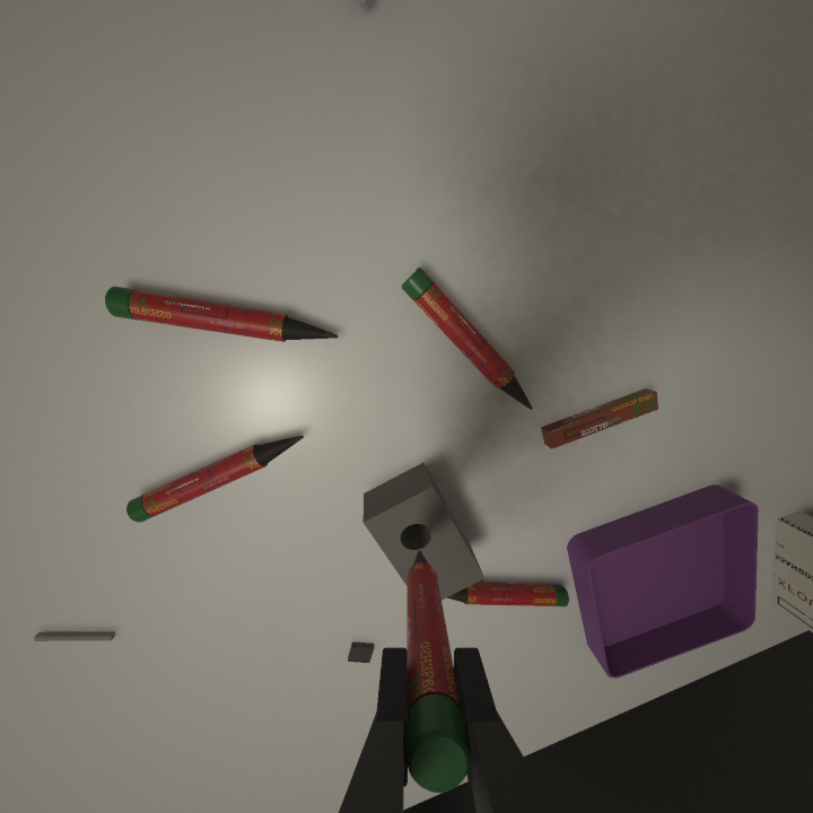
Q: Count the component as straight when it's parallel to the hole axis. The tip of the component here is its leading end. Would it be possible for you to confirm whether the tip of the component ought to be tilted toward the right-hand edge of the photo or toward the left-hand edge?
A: It ought to be tilted toward the left-hand edge.
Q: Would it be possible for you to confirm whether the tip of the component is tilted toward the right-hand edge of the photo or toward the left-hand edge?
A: It is tilted toward the right-hand edge.
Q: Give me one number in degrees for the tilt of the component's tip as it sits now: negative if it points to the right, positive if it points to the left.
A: -3°
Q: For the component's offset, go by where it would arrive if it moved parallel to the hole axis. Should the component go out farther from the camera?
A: No
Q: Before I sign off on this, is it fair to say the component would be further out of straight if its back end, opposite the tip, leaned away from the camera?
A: No
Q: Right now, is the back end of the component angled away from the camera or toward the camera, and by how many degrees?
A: Toward the camera, 18 degrees
